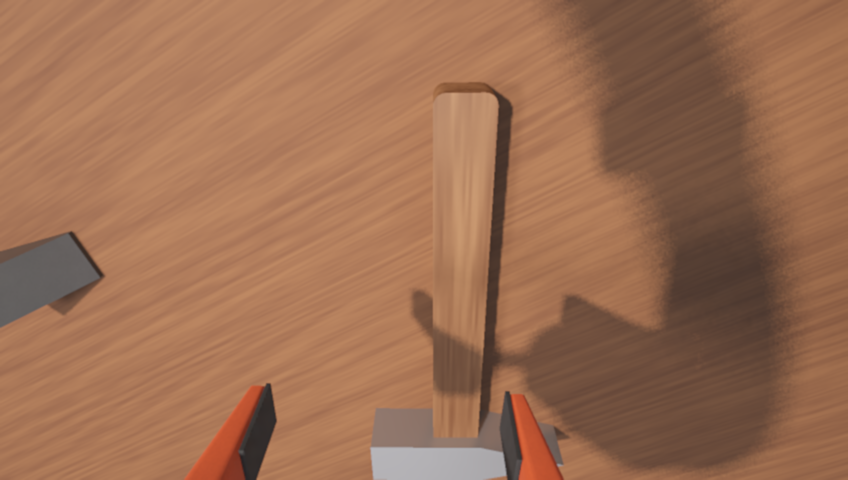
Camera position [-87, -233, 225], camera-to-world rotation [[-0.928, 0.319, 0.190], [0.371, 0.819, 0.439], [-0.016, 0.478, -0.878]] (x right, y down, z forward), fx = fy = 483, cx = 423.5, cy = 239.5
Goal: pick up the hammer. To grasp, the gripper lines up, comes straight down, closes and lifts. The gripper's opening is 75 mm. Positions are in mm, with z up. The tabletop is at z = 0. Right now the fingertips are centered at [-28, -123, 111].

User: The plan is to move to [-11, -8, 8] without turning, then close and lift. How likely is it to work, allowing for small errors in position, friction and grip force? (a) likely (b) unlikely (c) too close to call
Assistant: a

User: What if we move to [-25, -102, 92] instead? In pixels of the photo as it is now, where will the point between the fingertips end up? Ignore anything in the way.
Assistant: [408, 405]

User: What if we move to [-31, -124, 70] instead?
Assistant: [402, 322]

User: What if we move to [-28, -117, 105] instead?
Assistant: [397, 403]

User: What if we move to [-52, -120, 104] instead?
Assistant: [457, 376]

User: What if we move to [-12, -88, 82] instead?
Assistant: [392, 417]

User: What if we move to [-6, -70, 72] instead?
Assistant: [397, 428]

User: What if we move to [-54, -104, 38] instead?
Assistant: [468, 298]
